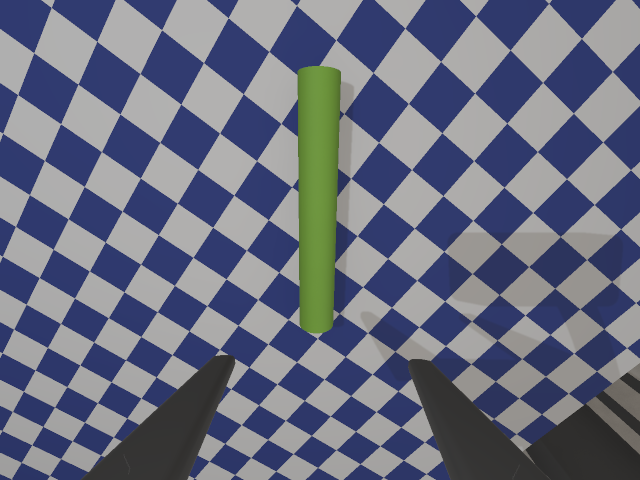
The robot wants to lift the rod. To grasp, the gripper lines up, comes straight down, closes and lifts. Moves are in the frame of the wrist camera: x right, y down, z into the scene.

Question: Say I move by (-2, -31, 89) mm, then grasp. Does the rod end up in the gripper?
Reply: Yes.
